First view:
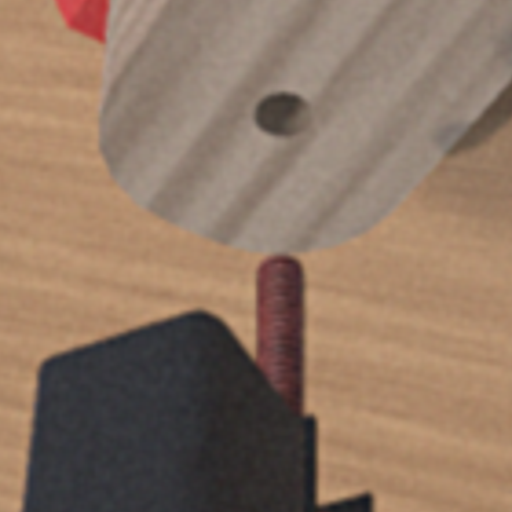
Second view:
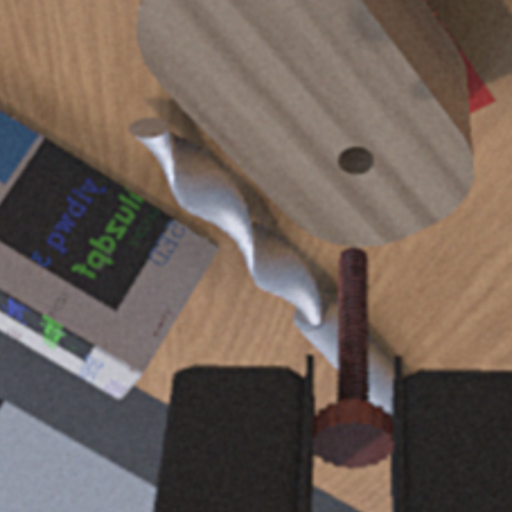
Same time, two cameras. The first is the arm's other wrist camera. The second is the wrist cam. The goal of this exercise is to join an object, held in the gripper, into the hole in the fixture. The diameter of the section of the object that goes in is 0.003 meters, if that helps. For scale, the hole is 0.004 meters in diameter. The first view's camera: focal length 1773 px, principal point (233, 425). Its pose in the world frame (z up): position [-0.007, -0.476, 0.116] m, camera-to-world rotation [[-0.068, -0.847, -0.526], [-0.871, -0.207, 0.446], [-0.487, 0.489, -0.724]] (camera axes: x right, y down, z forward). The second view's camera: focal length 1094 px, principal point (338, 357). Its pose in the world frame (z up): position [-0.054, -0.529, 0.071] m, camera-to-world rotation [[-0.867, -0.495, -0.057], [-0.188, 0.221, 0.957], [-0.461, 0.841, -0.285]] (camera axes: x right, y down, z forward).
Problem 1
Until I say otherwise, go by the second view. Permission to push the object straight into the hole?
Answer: Yes. It's lined up and straight, so slide it straight in.
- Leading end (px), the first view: (280, 268)
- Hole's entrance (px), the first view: (283, 115)
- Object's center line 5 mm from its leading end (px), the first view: (280, 330)
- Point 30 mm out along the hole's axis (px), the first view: (281, 479)
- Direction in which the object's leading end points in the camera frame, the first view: [0.02, -0.79, 0.62]
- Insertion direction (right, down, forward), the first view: [0.02, -0.78, 0.62]
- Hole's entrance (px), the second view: (356, 160)
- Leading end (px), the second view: (353, 256)
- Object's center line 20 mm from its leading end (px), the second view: (352, 422)
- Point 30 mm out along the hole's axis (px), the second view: (353, 385)
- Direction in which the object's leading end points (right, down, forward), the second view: [0.01, -0.78, 0.62]
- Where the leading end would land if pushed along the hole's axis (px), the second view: (354, 161)
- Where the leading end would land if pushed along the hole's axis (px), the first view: (281, 114)
